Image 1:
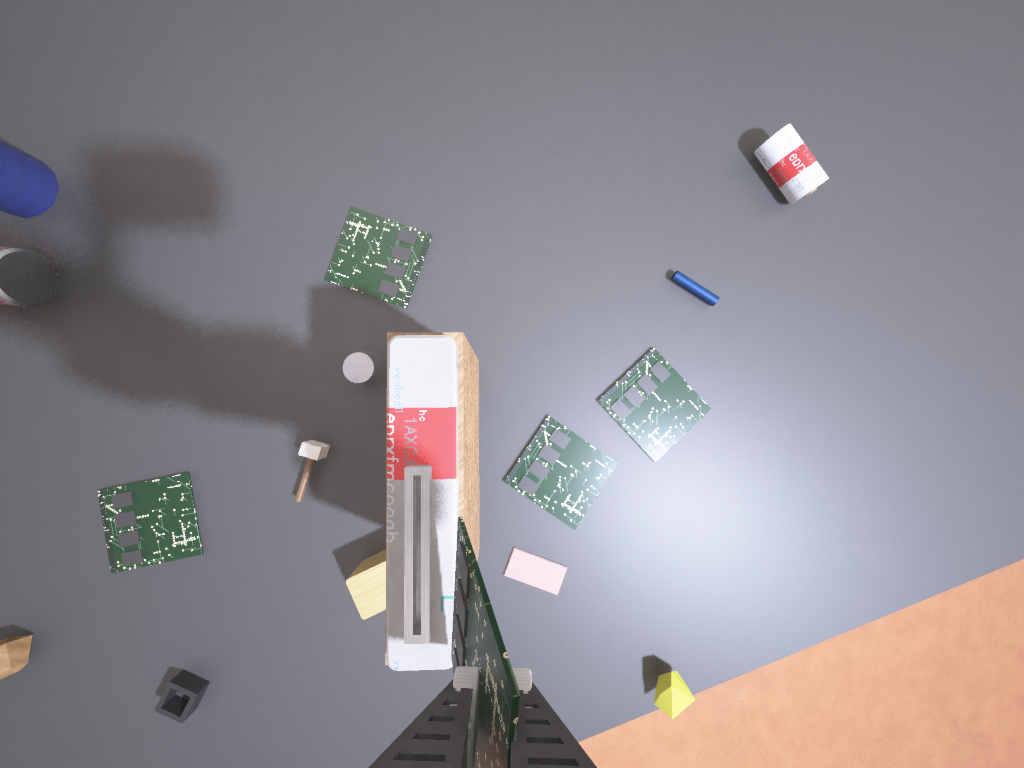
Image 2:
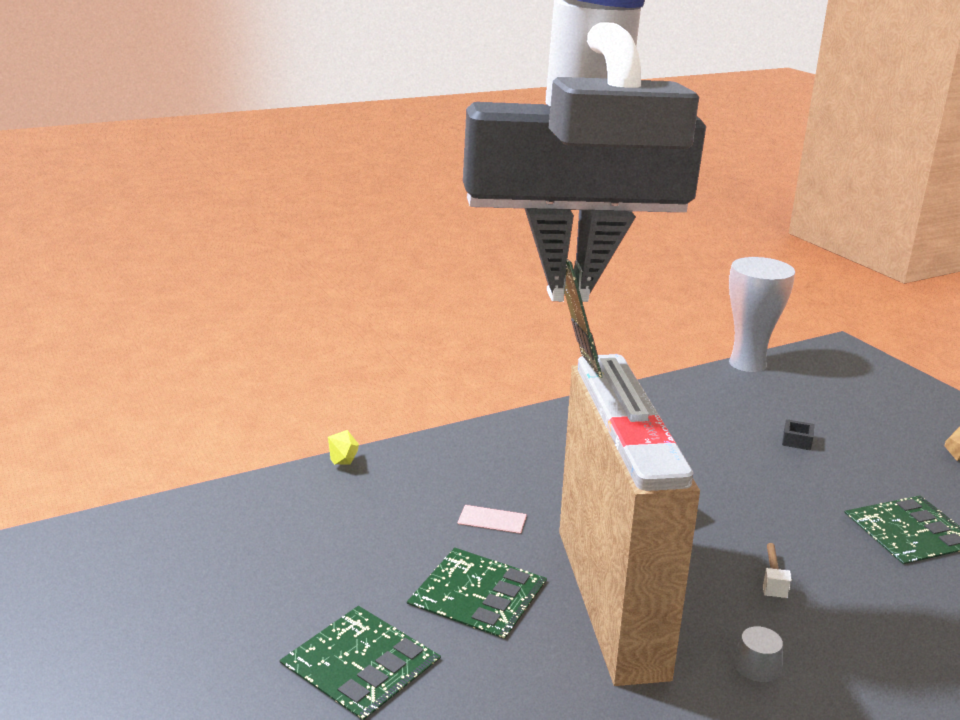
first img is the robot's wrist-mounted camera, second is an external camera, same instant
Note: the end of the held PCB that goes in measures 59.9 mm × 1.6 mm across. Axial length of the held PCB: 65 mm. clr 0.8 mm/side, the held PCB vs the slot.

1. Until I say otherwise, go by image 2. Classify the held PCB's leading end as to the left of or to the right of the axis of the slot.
left
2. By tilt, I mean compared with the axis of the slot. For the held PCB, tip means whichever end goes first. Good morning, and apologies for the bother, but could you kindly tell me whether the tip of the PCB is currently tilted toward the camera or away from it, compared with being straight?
Toward
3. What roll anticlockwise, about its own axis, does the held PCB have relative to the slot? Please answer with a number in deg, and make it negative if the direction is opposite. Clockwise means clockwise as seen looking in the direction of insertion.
-2
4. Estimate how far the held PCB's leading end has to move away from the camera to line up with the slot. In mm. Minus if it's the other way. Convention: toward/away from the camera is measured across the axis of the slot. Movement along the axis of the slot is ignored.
-4.8
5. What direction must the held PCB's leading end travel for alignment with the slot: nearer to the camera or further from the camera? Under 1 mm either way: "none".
nearer
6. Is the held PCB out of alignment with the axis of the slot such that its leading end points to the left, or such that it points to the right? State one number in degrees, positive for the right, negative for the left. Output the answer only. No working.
19
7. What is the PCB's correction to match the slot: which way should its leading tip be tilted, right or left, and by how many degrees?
Left, 19 degrees
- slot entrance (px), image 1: [416, 554]
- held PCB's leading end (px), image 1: [456, 589]
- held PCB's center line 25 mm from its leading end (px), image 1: [469, 647]
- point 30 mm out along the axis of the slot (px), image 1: [395, 594]
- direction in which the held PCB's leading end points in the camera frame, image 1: [-0.30, -0.22, 0.93]
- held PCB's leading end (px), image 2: [591, 365]
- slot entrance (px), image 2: [622, 384]
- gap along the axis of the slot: 7.5 mm
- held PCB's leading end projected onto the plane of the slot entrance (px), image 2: [590, 377]
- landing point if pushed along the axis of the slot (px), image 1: [458, 579]
